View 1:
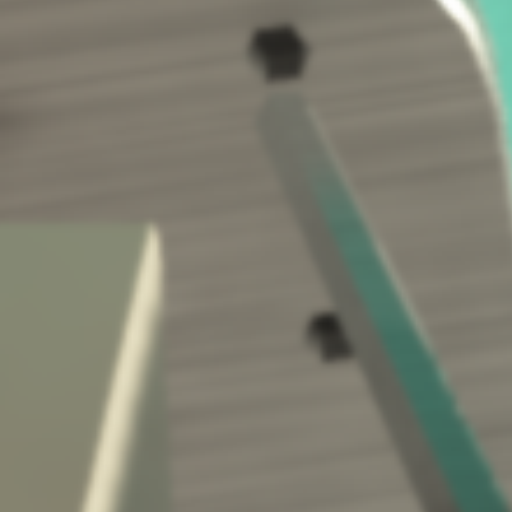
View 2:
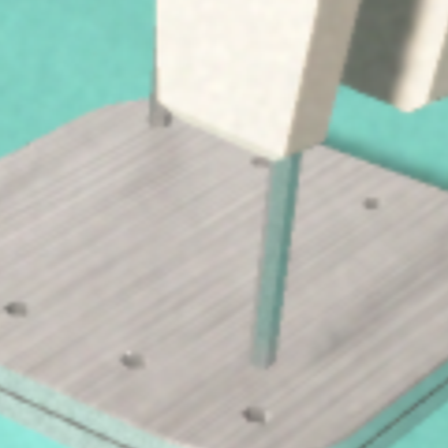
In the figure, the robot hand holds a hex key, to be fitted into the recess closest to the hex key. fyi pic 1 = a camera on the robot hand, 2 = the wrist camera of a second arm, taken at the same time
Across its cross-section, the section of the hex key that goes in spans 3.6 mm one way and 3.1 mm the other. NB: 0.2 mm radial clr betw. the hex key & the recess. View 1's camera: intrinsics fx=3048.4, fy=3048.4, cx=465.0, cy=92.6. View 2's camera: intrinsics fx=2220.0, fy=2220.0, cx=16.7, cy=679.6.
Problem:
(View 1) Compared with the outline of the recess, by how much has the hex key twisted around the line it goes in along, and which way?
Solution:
Clockwise, 8.5°.
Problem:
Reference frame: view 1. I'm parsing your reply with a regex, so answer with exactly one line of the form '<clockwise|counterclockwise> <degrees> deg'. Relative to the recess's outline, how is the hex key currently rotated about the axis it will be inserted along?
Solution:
clockwise 8.5 deg
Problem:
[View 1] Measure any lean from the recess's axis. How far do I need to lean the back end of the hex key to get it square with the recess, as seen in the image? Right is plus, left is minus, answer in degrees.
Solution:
-9.2°
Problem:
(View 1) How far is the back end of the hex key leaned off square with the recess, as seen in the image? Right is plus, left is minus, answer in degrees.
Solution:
9.2°
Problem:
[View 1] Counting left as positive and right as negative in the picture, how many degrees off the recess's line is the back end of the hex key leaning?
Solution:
-9.2°
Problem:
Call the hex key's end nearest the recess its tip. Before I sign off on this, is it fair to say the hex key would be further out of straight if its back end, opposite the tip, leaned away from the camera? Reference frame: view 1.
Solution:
No
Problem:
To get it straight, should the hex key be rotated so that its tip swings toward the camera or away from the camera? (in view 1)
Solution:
Toward the camera
